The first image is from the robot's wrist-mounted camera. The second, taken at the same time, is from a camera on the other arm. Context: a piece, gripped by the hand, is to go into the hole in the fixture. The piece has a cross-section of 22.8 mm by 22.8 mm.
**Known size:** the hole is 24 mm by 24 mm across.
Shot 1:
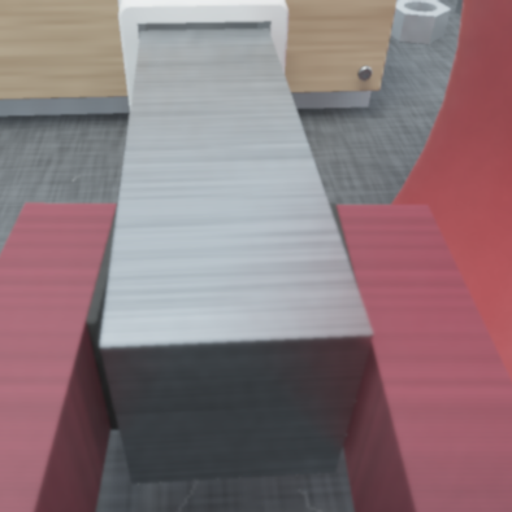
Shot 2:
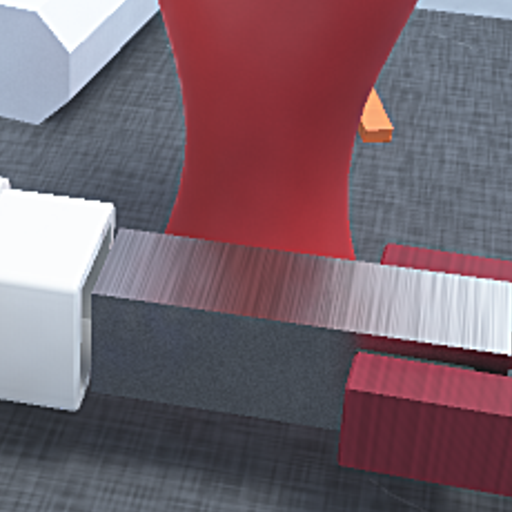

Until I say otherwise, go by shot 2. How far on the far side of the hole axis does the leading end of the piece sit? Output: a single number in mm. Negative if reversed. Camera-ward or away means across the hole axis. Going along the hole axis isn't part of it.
0.0
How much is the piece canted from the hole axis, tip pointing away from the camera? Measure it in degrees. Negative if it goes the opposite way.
0
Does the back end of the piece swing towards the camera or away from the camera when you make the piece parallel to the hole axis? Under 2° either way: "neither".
neither
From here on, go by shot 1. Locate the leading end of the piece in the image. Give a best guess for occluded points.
(206, 92)
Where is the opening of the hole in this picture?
(206, 88)
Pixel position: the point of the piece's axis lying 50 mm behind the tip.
(221, 257)
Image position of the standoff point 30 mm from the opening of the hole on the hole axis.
(213, 169)
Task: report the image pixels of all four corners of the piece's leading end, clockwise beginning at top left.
(140, 30), (268, 28), (262, 145), (151, 148)
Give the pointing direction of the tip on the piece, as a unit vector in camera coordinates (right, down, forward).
[-0.07, -0.70, 0.71]
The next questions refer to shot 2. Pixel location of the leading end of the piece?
(105, 309)
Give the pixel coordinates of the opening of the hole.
(95, 307)
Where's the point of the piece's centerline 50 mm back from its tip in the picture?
(365, 347)
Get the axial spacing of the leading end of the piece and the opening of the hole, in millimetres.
1.9 mm
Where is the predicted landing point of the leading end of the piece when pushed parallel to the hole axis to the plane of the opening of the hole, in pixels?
(95, 307)
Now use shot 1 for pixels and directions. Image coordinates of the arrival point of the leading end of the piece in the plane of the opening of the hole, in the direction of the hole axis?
(205, 88)
